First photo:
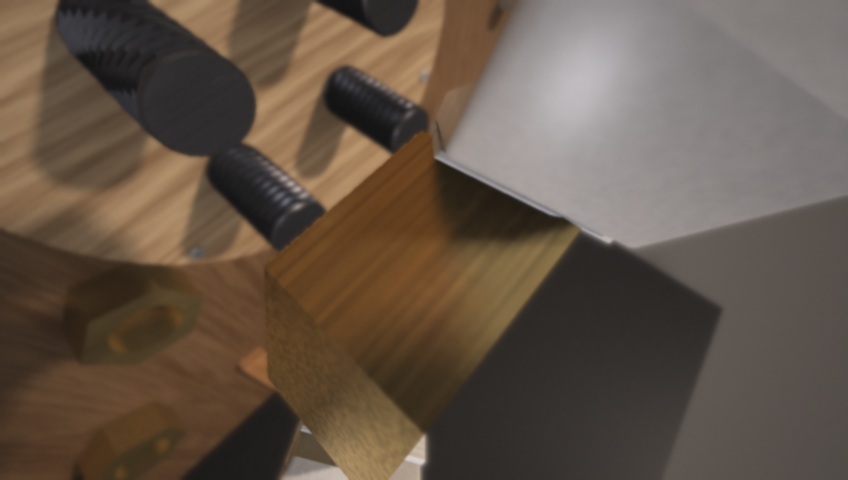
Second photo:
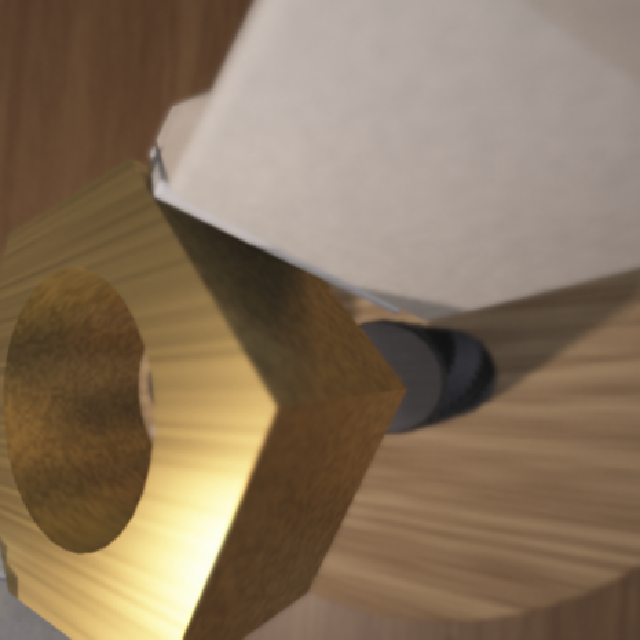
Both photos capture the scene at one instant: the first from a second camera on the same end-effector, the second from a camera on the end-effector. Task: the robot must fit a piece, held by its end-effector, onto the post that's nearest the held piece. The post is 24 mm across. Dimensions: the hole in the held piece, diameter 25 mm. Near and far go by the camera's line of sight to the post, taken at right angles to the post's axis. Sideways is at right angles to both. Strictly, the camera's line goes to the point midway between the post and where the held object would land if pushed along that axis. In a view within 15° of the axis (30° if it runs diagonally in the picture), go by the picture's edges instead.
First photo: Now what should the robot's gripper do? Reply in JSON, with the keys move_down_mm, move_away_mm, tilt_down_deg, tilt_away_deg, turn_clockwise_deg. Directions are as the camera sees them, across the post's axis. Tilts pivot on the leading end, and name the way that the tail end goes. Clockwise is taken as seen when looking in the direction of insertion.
{"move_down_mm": -0.3, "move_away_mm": 0.2, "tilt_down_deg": 0, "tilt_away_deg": 0, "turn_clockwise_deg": 0}
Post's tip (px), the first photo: [206, 110]
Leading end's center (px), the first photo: [381, 262]
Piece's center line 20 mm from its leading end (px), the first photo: [483, 350]
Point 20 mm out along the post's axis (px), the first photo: [259, 155]
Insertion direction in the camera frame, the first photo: [-0.74, -0.58, 0.34]
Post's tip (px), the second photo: [378, 376]
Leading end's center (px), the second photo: [206, 390]
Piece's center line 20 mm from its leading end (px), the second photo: [64, 402]
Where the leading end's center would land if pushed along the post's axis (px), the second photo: [380, 377]
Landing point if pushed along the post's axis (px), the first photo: [204, 110]
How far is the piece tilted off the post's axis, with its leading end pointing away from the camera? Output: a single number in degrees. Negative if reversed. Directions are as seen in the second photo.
-0.2
